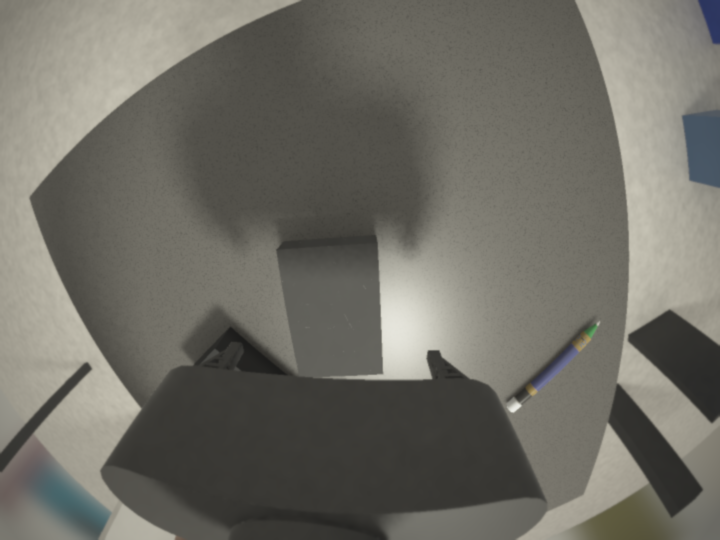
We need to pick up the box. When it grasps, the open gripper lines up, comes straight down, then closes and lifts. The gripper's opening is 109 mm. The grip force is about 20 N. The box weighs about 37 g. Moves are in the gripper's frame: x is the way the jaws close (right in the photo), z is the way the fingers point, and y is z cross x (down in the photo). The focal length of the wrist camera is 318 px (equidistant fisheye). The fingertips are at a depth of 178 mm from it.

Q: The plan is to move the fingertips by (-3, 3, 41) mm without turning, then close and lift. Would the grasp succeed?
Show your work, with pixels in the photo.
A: Open fingertips: (257, 318) and (410, 323)
Their height above the table: 25 mm
Way in: clear.
Between the pads: nothing. They close 4 mm short of it.
Answer: No.
